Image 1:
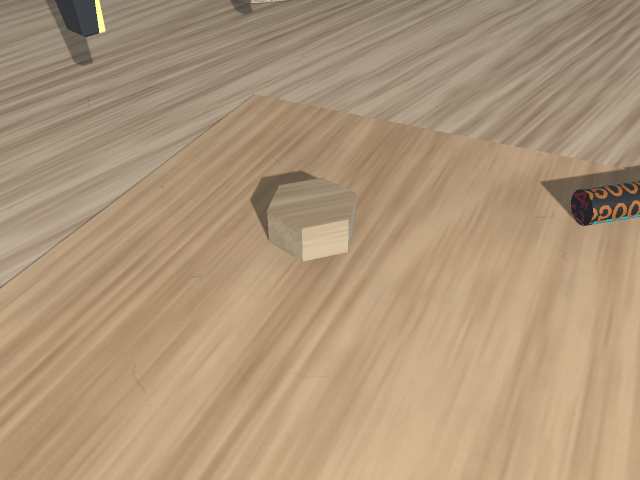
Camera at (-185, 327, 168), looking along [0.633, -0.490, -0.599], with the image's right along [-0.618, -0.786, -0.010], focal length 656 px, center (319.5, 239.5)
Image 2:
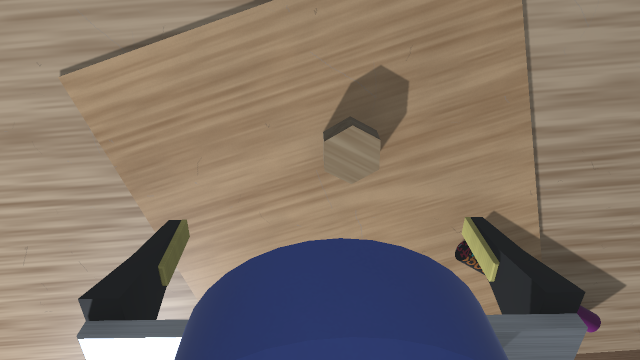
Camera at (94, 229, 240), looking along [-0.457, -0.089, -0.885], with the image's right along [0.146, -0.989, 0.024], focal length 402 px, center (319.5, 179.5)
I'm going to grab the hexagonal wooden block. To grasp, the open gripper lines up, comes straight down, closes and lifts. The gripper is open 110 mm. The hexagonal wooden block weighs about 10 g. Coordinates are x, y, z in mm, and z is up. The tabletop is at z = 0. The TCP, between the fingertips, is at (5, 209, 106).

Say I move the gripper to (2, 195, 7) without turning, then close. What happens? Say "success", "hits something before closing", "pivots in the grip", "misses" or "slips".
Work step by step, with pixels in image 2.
Open fingertips: (253, 143) and (429, 142)
Their height above the table: 7 mm
Way in: clear.
The fingers overlap it by 9 mm from their tips.
Width at the pads: 34 mm
Once gripped, the pads press on it head-on.
Weight: about 10 g
Center of mass: (350, 150), 5 mm horizontally from the middle of where it's gripped
The pads can hold that.
Answer: success
